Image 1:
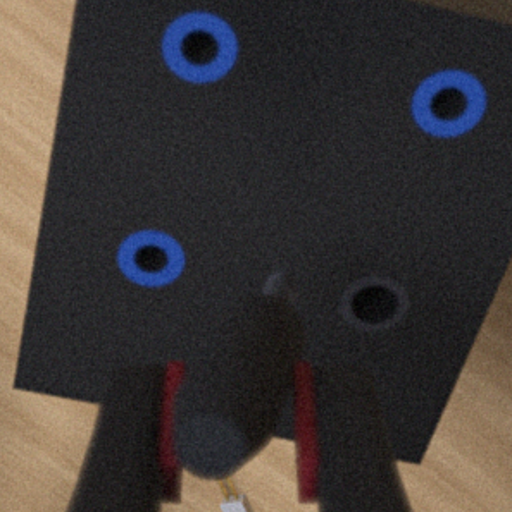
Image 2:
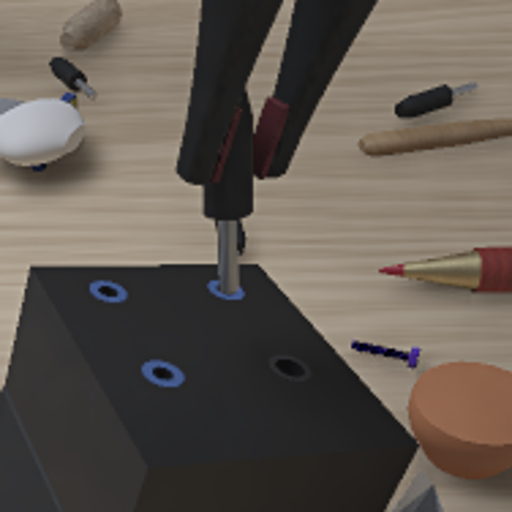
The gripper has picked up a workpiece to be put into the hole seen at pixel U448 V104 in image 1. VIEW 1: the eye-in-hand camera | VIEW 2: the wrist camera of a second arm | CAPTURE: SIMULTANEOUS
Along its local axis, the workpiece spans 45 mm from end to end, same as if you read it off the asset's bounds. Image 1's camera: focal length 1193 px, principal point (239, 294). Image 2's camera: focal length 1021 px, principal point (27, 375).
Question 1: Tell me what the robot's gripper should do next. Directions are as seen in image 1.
Swing the workpiece's back end 7 degrees right and 17 degrees to the far side, pivoting on its tip. Shift the workpiece 23 mm right and 14 mm to the near side. Then push it straight in.
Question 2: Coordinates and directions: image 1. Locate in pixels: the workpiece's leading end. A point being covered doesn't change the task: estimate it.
(284, 283)
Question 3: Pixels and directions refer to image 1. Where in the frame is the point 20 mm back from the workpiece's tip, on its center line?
(257, 343)
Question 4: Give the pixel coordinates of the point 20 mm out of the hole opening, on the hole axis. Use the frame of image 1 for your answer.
(471, 184)
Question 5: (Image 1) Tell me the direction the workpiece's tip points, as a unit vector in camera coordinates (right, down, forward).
[0.18, -0.33, 0.93]
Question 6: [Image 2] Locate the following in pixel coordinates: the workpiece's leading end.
(228, 292)
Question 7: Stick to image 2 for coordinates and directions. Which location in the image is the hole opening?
(226, 290)
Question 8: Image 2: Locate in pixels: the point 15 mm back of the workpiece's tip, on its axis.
(227, 226)
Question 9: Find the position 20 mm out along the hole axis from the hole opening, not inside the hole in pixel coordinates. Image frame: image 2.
(251, 217)
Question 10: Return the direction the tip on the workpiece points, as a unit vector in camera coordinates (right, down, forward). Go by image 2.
[0.10, 0.88, 0.47]
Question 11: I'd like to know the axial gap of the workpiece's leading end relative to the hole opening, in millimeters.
14
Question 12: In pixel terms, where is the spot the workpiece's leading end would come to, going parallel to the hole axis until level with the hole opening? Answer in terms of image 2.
(209, 344)
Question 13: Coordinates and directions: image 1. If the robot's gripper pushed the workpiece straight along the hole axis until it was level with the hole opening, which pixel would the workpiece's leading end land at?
(283, 224)
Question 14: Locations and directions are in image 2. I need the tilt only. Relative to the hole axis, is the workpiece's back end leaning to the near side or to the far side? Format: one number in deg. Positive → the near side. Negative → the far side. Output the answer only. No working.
-3
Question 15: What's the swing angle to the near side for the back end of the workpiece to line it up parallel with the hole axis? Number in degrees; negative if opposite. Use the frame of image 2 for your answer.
3
